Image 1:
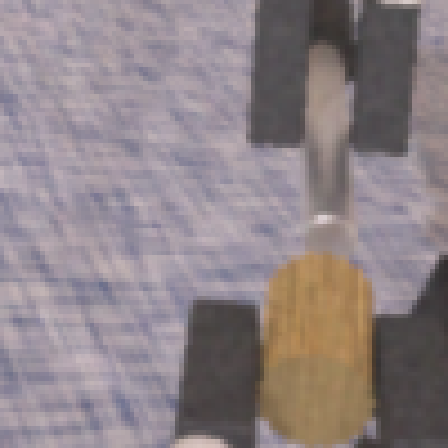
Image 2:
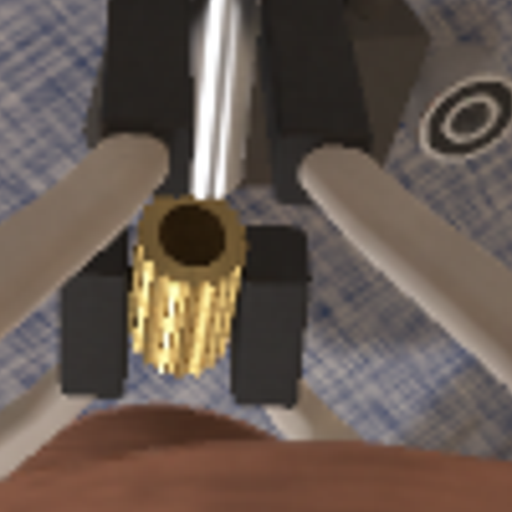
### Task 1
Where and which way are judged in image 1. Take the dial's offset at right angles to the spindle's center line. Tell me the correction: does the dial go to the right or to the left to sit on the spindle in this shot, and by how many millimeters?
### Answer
To the right, 1 millimeter
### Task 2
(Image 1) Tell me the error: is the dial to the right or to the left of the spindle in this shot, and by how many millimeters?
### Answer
To the left, 1 millimeter
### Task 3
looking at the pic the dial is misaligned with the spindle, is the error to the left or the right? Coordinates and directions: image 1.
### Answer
to the left
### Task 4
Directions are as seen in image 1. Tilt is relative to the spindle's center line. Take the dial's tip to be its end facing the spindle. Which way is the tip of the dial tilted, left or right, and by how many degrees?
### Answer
Right, 3 degrees
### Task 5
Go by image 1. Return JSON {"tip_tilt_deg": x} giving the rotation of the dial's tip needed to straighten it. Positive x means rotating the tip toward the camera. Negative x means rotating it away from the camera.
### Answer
{"tip_tilt_deg": -4}
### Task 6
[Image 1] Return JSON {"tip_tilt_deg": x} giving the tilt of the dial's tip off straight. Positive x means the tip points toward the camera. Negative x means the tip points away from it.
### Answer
{"tip_tilt_deg": 4}
